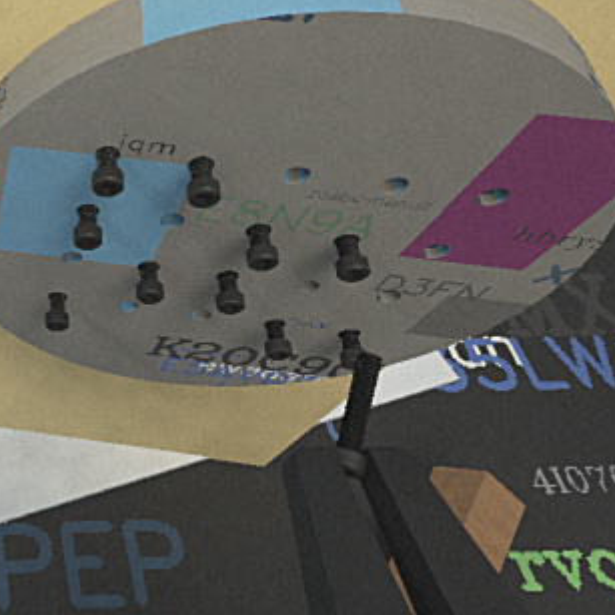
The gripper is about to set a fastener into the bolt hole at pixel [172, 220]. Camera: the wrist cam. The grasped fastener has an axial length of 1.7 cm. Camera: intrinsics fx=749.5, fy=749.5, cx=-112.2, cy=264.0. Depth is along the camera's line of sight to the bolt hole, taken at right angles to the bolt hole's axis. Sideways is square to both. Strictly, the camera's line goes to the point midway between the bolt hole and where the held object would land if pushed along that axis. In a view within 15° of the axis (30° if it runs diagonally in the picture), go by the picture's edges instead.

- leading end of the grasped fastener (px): (370, 356)
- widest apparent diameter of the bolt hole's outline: 25 px
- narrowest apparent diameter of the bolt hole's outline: 14 px
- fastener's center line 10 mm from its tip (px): (354, 425)
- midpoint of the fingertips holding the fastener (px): (341, 453)
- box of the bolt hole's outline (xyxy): [160, 213, 184, 227]
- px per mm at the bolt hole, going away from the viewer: 3.8
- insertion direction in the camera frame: [0.15, -0.82, 0.55]
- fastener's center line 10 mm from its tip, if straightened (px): (385, 425)
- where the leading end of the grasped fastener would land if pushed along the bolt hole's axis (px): (337, 211)
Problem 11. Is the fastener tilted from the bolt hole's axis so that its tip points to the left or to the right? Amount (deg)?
right, 20 degrees
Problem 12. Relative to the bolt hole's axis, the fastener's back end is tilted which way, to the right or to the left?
left
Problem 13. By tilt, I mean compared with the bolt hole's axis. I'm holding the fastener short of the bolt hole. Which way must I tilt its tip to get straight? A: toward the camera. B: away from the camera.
B
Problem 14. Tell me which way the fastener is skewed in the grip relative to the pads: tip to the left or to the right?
right
